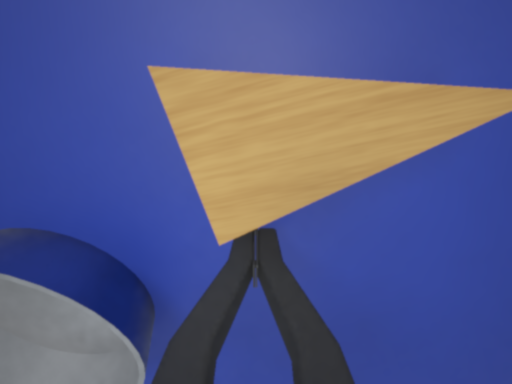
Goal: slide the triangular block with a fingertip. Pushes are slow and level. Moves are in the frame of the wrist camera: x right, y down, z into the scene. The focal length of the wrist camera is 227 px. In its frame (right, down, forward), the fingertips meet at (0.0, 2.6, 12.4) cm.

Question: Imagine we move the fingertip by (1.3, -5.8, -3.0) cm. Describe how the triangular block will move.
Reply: It slides, and turns clockwise by about 30° (seen from above).
